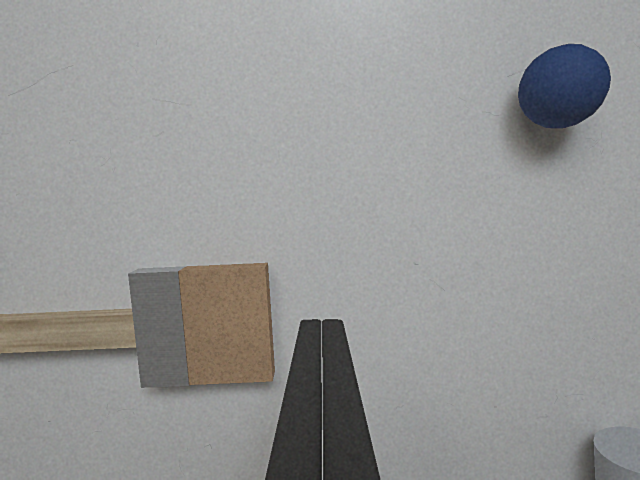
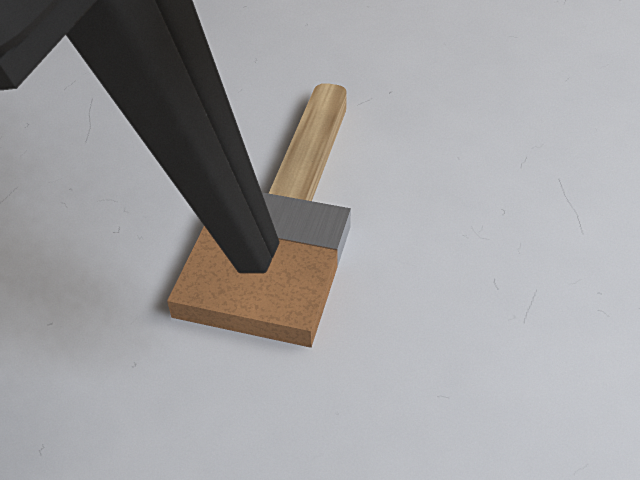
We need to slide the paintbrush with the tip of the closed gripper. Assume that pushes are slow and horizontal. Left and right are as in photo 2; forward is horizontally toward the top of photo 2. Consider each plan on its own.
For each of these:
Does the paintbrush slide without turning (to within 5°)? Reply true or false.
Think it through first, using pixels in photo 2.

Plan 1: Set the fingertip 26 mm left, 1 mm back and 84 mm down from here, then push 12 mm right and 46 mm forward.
Center of mass: (281, 220)
Path: (208, 400) to (246, 306)
The line of the push goes through the center of mass.
That leaves almost no lever to turn it.
Answer: true

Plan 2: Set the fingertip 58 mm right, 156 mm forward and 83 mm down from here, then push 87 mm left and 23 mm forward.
Center of mass: (281, 220)
Path: (397, 133) to (233, 107)
Looking along the push, its line passes 75 mm right of the center of mass.
Pushing on the right turns it counterclockwise.
Answer: false

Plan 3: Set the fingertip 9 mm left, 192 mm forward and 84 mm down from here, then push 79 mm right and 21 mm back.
Center of mass: (281, 220)
Path: (271, 95) to (417, 117)
Looking along the push, its line passes 92 mm left of the center of mass.
Pushing on the left turns it clockwise.
Answer: false

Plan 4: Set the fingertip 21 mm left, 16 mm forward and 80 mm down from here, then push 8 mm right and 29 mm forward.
Center of mass: (281, 220)
Path: (225, 357) to (248, 300)
Looking along the push, its line passes 1 mm right of the center of mass.
That leaves almost no lever to turn it.
Answer: true

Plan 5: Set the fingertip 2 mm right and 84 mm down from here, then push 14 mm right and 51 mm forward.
Center of mass: (281, 220)
Path: (280, 398) to (315, 295)
Looking along the push, its line passes 27 mm right of the center of mass.
Pushing on the right turns it counterclockwise.
Answer: false

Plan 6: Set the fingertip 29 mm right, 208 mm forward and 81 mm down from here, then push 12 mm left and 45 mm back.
Center of mass: (281, 220)
Path: (340, 71) to (319, 123)
The line of the push goes through the center of mass.
That leaves almost no lever to turn it.
Answer: true
